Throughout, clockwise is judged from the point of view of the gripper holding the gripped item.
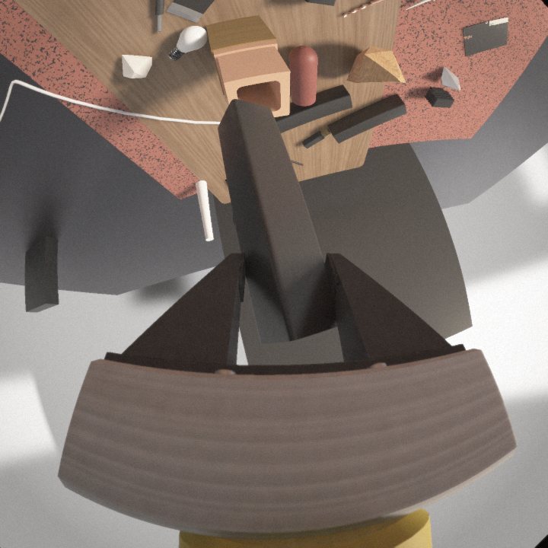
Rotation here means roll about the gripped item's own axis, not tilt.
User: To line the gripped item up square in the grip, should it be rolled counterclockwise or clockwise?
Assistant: Counterclockwise
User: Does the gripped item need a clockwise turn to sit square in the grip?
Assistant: No
